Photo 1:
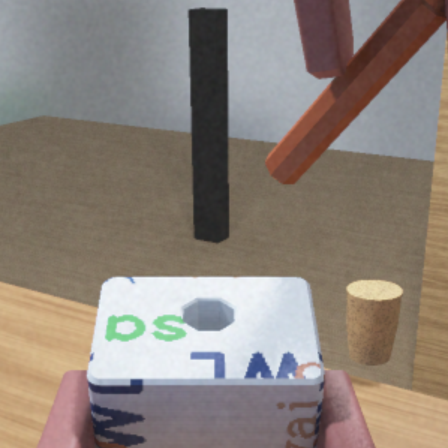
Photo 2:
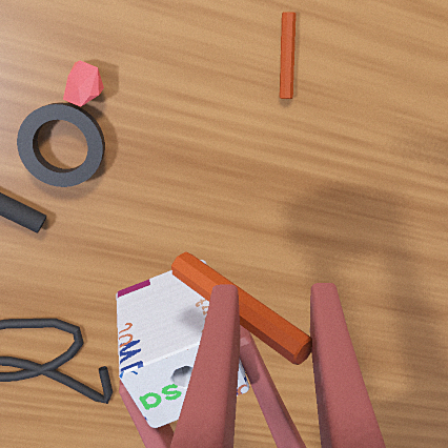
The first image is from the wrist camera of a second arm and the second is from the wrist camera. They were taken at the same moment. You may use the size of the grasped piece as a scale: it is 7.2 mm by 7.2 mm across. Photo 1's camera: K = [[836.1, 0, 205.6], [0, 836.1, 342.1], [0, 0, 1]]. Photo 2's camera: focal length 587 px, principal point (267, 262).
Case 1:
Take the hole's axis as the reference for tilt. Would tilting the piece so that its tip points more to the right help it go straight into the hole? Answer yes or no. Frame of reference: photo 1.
yes
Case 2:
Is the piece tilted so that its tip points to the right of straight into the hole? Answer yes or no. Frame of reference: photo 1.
no
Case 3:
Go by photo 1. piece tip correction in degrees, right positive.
30
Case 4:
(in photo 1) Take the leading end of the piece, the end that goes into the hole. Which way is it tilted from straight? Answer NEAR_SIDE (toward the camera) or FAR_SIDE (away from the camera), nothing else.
FAR_SIDE
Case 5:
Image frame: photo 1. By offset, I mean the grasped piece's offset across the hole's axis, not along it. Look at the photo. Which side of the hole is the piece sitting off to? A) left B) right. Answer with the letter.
B
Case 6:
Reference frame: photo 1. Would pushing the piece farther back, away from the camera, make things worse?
Yes
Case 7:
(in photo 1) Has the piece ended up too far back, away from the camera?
Yes
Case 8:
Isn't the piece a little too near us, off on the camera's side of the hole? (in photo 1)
No
